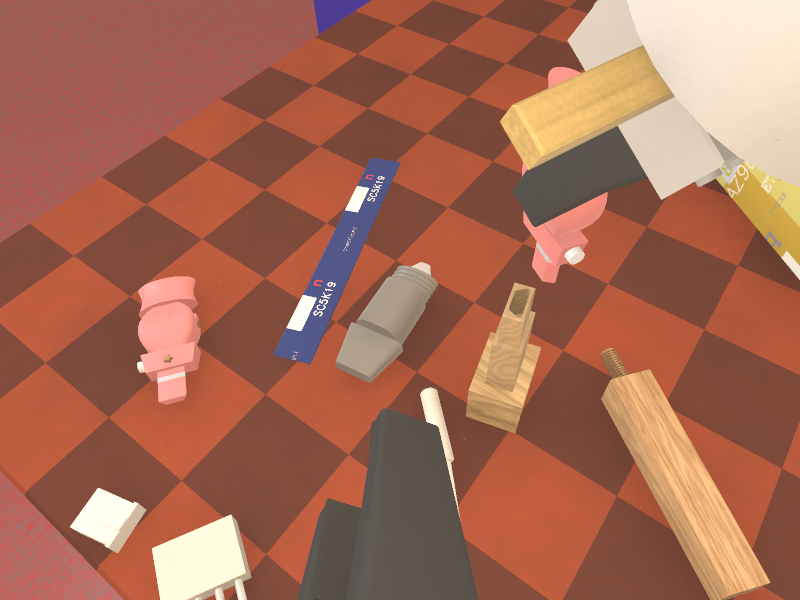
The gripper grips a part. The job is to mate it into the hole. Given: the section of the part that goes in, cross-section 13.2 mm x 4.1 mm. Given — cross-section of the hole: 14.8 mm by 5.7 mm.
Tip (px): (541, 272)
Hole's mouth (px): (519, 301)
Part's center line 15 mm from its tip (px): (548, 244)
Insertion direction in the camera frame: [0.03, 0.60, 0.80]
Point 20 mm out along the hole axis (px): (526, 267)
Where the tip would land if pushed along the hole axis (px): (537, 291)
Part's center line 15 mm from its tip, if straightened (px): (548, 244)
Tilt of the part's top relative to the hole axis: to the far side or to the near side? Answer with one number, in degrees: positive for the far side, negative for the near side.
0
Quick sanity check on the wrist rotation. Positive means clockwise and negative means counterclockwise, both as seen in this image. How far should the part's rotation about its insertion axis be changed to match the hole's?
43°
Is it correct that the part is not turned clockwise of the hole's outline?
Yes
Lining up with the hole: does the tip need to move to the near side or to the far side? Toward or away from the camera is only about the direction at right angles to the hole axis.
Near side
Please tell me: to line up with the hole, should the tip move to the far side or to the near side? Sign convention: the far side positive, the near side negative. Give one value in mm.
-7
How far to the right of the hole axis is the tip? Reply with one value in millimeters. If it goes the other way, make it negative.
6
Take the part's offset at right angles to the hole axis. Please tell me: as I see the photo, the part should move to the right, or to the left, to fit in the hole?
To the left
